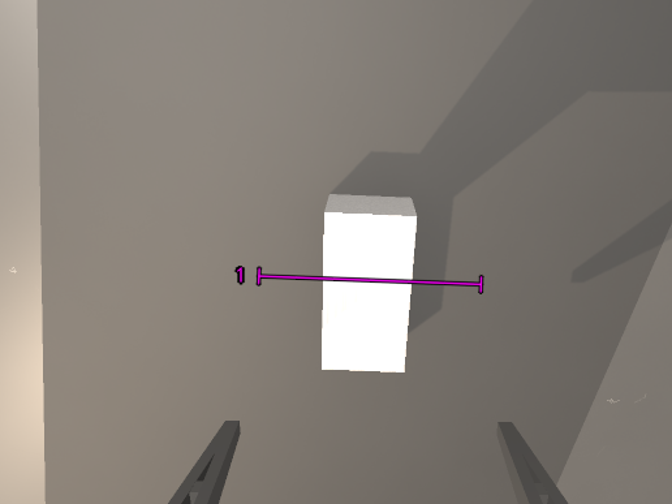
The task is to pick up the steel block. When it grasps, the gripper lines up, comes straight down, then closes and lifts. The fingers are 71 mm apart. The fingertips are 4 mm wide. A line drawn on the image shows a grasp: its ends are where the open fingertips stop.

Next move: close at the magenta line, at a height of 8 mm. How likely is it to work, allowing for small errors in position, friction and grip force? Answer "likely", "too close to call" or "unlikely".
likely
